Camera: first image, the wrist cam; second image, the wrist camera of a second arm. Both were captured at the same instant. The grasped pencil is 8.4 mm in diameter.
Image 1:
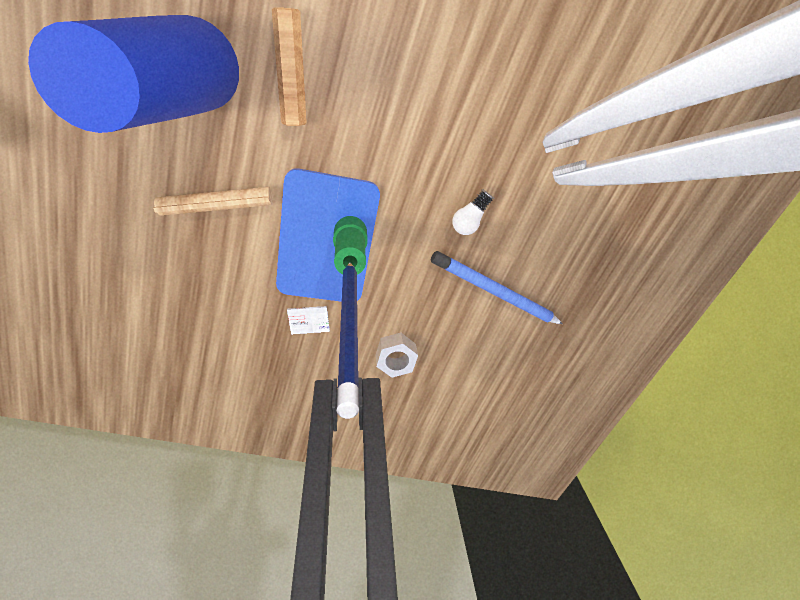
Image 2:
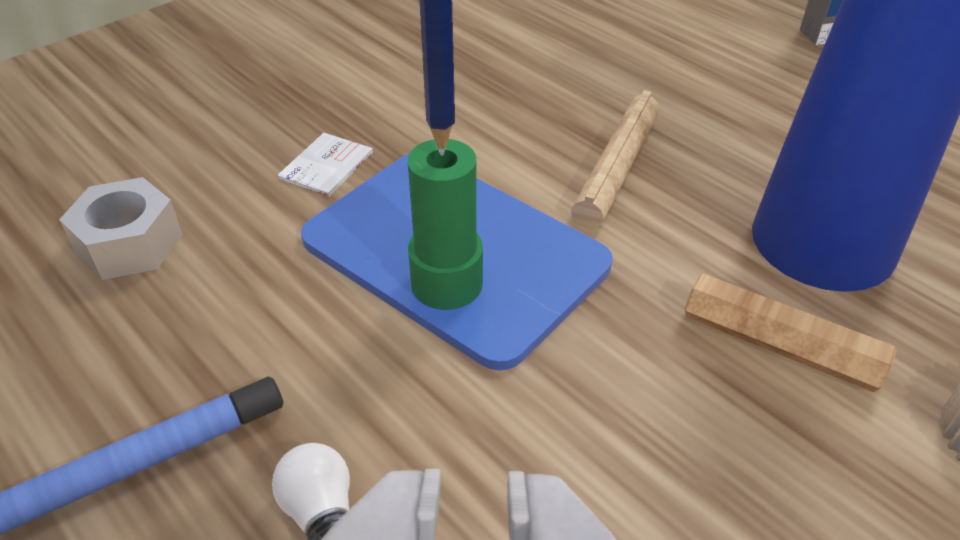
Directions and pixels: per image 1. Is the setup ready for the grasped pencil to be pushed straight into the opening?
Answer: Yes. It's lined up and straight, so guide it straight in.

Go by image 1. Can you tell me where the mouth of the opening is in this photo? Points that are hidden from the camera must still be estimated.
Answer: (350, 262)

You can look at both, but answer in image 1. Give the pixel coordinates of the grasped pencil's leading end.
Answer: (350, 263)

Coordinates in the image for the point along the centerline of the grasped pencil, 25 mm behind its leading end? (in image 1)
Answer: (349, 281)

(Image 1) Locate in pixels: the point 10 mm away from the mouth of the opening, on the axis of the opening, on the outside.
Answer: (350, 269)

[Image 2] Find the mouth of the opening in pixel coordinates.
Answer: (441, 158)

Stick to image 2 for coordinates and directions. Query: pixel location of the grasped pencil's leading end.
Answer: (441, 154)

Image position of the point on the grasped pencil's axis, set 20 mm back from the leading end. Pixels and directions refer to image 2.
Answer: (439, 95)

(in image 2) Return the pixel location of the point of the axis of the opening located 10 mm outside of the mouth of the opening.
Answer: (440, 130)

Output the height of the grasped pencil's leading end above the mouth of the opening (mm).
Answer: 2 mm

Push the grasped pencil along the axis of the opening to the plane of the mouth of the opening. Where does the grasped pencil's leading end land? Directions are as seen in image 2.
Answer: (442, 158)

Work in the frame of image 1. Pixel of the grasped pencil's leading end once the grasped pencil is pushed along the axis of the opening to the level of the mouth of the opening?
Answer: (350, 262)
